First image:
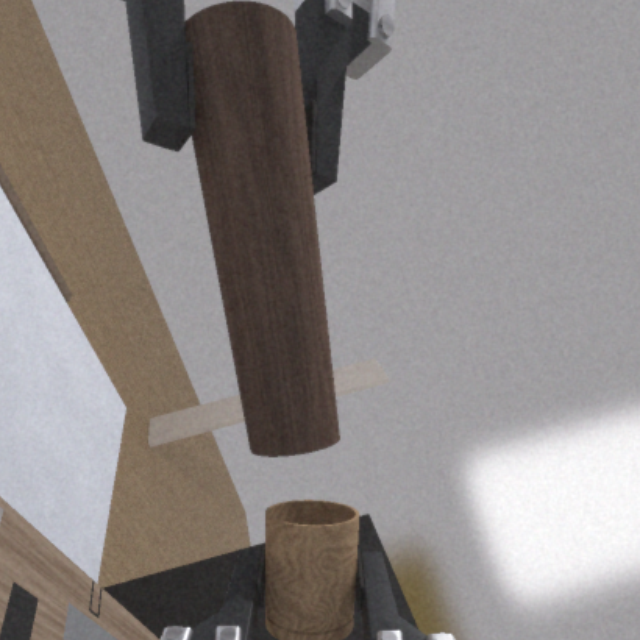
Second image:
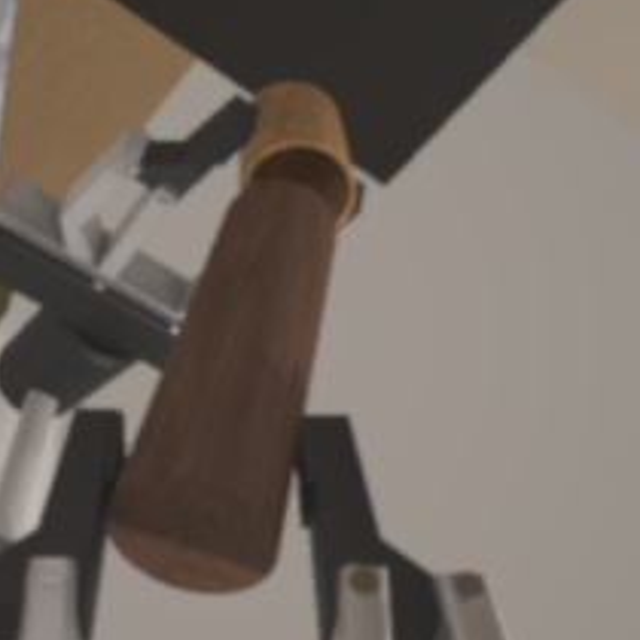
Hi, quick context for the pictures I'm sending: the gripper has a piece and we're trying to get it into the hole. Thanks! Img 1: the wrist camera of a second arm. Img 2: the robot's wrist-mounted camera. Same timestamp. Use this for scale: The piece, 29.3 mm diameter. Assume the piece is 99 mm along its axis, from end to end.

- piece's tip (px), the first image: (295, 443)
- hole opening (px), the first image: (312, 511)
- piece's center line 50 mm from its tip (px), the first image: (269, 272)
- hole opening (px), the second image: (297, 194)
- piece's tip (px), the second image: (279, 231)
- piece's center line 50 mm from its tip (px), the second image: (244, 352)
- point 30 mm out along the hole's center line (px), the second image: (304, 252)
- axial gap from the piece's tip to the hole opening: 23.4 mm
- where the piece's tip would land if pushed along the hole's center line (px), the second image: (275, 187)
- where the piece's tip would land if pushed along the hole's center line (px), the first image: (294, 512)

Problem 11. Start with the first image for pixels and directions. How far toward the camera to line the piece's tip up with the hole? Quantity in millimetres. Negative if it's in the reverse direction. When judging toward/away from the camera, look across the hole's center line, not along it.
-1.8

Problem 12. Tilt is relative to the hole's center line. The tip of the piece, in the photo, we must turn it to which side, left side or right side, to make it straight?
left

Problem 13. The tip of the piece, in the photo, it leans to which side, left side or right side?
right

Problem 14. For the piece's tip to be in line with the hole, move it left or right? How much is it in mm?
right, 6.2 mm

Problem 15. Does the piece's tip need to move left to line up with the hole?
no

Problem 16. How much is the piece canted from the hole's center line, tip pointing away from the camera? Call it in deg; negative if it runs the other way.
+6
